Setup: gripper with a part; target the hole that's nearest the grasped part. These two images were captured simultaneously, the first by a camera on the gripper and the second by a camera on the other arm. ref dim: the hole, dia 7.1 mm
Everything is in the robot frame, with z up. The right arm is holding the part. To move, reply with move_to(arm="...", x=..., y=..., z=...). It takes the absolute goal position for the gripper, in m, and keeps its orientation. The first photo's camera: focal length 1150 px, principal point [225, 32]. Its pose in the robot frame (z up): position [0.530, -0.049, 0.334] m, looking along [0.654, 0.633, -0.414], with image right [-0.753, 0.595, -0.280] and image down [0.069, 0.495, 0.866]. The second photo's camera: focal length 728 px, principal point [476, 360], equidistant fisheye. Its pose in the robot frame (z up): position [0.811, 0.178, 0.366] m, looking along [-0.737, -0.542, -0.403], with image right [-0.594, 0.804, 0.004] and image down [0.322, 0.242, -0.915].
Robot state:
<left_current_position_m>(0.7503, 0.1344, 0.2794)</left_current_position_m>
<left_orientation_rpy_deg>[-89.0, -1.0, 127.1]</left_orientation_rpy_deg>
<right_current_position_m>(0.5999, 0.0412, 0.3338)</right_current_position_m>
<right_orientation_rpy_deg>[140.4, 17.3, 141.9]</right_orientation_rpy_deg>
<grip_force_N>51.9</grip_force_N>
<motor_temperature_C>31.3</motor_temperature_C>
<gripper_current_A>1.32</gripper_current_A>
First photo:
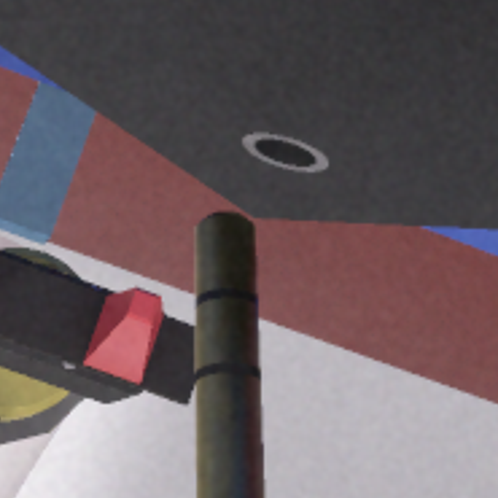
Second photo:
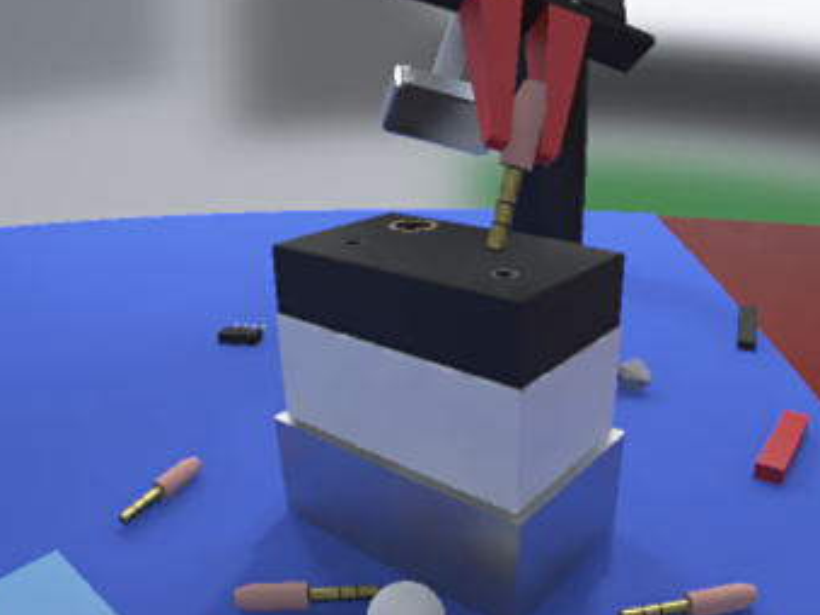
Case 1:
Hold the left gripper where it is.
move_to(arm="left", x=0.7503, y=0.1344, z=0.2794)
